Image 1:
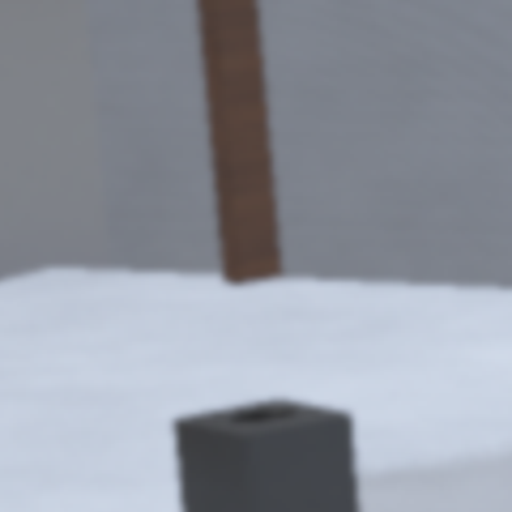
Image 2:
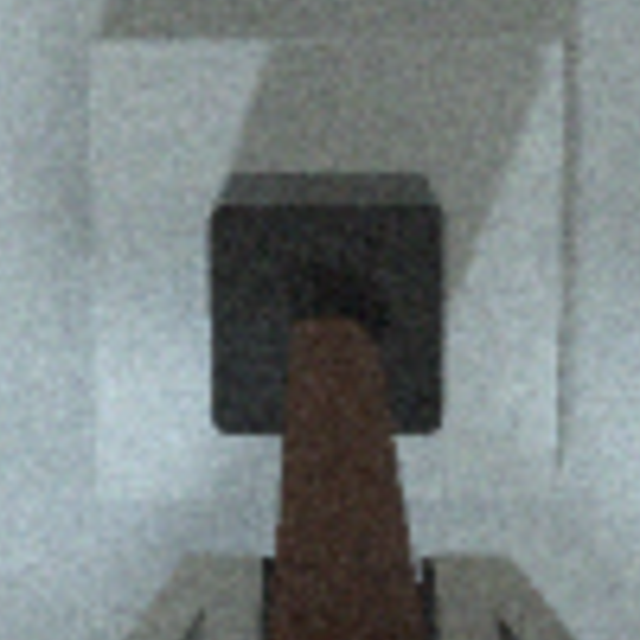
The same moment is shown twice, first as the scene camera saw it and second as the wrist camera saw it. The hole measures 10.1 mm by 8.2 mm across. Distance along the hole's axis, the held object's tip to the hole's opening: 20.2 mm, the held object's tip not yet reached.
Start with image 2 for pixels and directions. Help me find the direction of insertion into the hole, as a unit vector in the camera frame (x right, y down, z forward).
[0.00, -0.21, 0.98]

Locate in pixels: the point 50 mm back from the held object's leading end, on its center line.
[328, 570]

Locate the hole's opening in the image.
[327, 320]

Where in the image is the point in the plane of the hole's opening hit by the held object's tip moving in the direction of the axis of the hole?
[324, 322]

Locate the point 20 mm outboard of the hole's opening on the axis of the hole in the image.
[328, 369]

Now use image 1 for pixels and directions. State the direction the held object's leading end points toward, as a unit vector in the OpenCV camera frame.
[0.04, 0.96, 0.29]

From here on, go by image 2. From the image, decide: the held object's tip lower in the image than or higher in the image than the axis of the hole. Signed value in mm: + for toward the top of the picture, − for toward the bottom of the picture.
-0.2

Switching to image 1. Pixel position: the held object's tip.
[253, 280]

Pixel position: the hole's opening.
[262, 416]

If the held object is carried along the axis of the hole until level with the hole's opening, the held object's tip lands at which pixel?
[264, 416]

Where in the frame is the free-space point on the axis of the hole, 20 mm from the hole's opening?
[251, 282]

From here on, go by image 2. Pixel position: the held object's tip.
[324, 372]
